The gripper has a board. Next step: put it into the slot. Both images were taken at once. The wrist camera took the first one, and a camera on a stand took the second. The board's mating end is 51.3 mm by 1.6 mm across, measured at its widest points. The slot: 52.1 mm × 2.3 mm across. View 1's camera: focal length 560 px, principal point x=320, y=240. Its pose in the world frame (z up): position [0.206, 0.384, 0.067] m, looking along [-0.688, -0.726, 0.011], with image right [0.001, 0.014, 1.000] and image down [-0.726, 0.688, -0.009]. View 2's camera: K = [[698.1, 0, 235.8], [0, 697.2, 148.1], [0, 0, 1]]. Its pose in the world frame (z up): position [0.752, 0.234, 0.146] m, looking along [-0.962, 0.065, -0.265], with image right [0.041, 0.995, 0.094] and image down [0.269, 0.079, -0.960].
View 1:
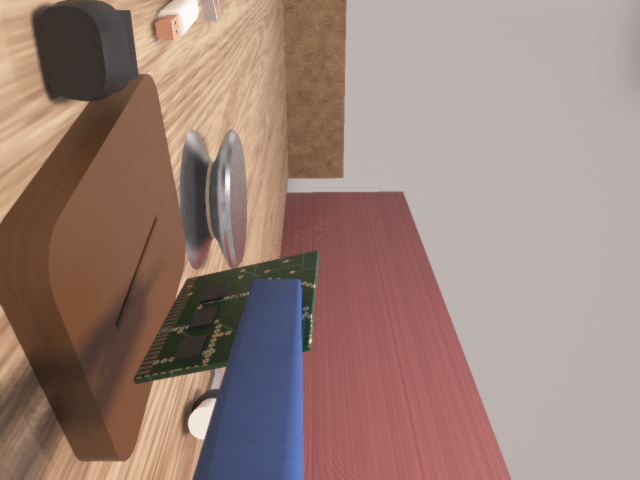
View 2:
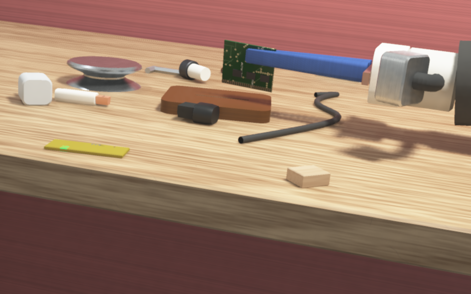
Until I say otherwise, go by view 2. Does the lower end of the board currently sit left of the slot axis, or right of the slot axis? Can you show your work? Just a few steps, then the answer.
Leading end at x=246, y=87, slot at x=222, y=97
Gap along the axis ≈ 12.1 mm
Pushed straight in, it lands at x=245, y=99
Its miss has a component of 23.4 px right
Scale that way ≈ 1.02 px/mm
Offset = 23.4 / 1.02 = 22.9 mm
So: right
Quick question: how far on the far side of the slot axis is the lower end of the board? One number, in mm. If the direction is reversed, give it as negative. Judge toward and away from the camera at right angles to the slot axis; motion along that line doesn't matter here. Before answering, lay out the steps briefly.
View 2: leading end at x=246, y=87, slot at x=222, y=97
View 1: leading end at x=164, y=324, slot at x=139, y=265
Let g be the gap along the axis, d the offset away from view 2's camera, and s the offset to the right in view 2
s ≈ 23.0 mm
In view 2 it looks 12.1 mm out along the axis: 0.98 g + 0.2 d = 12.1
In view 1 it looks 16.8 mm across the axis (down is positive): 0.73 d + 0.68 s = 16.8
Solving: g = 12.0 mm, d = 1.6 mm
So: 1.6
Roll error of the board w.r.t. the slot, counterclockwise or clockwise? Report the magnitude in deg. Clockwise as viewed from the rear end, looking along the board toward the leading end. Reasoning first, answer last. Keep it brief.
Across its leading end, its midline runs from x=222, y=82 to x=271, y=92
Matched to the slot, that would run from x=221, y=84 to x=272, y=89
So it's rolled about 14° clockwise
So: clockwise, 14°
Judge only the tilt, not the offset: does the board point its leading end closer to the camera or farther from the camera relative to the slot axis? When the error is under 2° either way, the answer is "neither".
farther
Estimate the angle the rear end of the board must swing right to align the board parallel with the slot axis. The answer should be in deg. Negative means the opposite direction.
1
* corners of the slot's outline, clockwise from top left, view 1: x=156, y=214, x=157, y=220, x=118, y=329, x=116, y=323
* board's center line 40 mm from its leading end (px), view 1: x=298, y=296
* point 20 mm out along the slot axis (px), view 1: x=202, y=265
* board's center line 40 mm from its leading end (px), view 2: x=249, y=49
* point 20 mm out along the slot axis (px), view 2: x=223, y=77
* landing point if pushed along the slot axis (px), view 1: x=122, y=324
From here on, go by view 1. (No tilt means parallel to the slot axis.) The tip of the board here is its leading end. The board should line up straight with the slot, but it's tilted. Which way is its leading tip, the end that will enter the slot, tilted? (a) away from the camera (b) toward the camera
a
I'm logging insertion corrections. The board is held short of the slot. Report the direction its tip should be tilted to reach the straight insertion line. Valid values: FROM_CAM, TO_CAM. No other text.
TO_CAM
